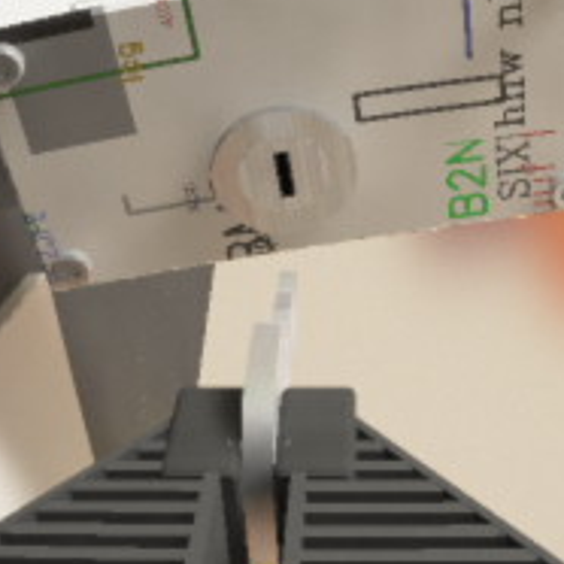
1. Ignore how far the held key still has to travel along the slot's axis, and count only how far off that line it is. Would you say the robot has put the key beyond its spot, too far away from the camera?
Yes
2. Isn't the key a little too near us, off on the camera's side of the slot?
No
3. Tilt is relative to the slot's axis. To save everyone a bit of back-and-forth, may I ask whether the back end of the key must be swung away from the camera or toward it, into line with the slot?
Away
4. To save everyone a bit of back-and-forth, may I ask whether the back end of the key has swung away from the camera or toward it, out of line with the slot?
Toward
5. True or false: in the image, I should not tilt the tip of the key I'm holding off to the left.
False
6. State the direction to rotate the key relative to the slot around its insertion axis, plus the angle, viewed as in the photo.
counterclockwise, 7°
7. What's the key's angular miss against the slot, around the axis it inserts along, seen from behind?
7 degrees clockwise
